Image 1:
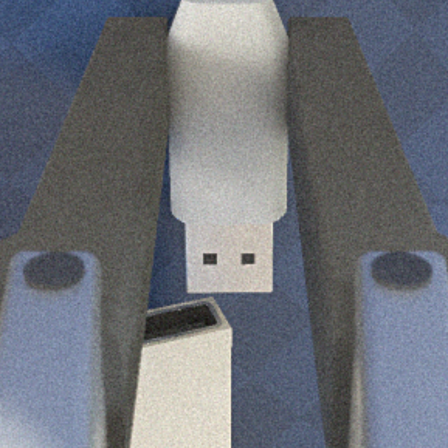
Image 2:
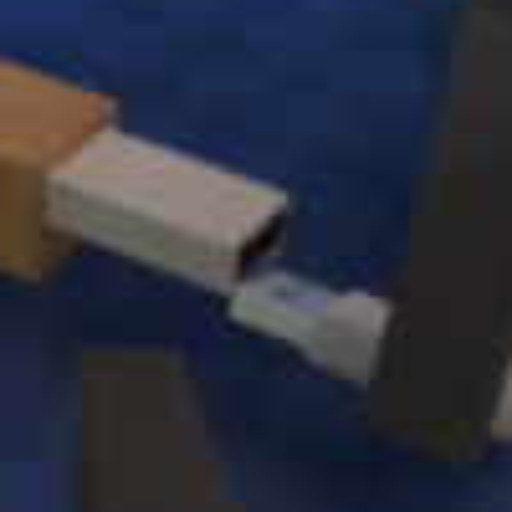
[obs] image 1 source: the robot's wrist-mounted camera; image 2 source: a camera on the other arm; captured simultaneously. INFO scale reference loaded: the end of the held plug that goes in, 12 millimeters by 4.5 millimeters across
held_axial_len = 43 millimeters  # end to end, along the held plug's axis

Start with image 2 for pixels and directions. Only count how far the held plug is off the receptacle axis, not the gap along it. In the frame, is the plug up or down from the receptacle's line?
It's down from the line in the frame.
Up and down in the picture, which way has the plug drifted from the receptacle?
Down
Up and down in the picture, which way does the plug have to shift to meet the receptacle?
Up
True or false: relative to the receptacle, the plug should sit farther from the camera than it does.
True
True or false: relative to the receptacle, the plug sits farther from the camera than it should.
False
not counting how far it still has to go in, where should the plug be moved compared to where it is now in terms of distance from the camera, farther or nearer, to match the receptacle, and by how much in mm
farther, 7 mm
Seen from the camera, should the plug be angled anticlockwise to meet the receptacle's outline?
Yes
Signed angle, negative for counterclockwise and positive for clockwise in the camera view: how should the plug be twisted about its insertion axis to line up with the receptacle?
-20.0°
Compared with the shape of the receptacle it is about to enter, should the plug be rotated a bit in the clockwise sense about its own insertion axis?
No
